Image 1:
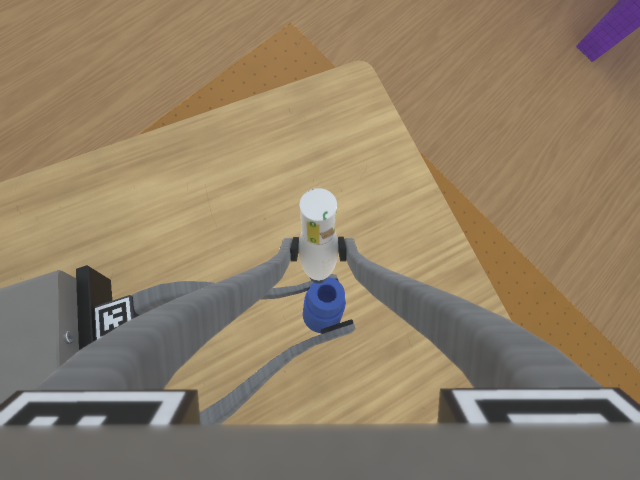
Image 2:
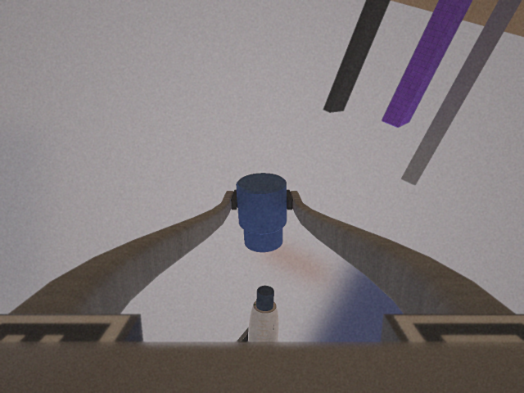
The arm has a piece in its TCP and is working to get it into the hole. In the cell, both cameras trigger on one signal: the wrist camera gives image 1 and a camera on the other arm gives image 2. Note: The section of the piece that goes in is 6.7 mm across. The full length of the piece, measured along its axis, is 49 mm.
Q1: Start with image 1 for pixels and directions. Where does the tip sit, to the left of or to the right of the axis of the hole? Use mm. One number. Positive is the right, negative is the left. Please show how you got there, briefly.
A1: Tip at [318, 274], hole at [327, 293]
Gap along the axis ≈ 18.8 mm
Pushed straight in, it lands at [314, 296]
Its miss has a component of 11.4 px to the left
Scale that way ≈ 2.55 px/mm
Offset = 11.4 / 2.55 = 4.5 mm
Answer: -4.5

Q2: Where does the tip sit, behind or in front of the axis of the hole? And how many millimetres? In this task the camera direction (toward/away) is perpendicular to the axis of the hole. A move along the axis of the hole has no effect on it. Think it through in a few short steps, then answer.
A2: Image 1: tip at [318, 274], hole at [327, 293]
Image 2: tip at [265, 290], hole at [263, 241]
Let g be the gap along the axis, d the offset away from image 1's camera, and s the offset to the right in image 1
s ≈ -4.5 mm
In image 1 it looks 5.6 mm out along the axis: 0.41 g + 0.91 d + 0.03 s = 5.6
In image 2 it looks 18.5 mm out along the axis: 0.84 g - 0.25 d - 0.49 s = 18.5
Solving: g = 18.8 mm, d = -2.1 mm
Answer: In front, 2.1 mm

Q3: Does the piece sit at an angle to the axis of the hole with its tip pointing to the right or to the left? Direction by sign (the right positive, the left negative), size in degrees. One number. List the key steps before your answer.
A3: Tip at [318, 274]
30 mm back along its center line: [318, 238]
If it were straight, that would be at [326, 228]
The difference has a component of 6.0 px to the left
At about 3.48 px/mm, that's 6.0 / 3.48 = 1.7 mm
Its tail end leans asin(1.7 / 30) = 3° that way, so its tip points to the right
Answer: 3

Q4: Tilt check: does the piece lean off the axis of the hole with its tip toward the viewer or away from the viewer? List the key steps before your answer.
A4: Tip at [318, 274]
30 mm back along its center line: [318, 238]
If it were straight, that would be at [326, 228]
The difference has a component of 10.3 px toward the viewer
At about 2.95 px/mm, that's 10.3 / 2.95 = 3.5 mm
Its tail end leans asin(3.5 / 30) = 7° that way, so its tip points away from the viewer
Answer: Away

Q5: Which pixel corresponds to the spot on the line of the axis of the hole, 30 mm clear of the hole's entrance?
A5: [335, 256]

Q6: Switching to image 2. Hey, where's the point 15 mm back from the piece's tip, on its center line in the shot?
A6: [263, 322]

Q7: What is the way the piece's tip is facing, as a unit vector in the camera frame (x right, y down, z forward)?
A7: [0.04, -0.94, -0.33]

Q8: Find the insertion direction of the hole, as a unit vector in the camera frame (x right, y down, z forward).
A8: [-0.03, -0.90, -0.43]

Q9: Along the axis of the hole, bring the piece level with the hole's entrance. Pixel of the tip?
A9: [264, 249]

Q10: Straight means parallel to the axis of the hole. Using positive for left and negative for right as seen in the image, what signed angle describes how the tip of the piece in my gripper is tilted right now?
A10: -4°

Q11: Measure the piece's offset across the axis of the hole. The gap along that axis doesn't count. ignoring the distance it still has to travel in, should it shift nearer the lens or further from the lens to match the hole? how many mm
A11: further from the lens, 5.0 mm

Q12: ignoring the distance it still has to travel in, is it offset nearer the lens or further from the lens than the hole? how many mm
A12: nearer the lens, 5.0 mm
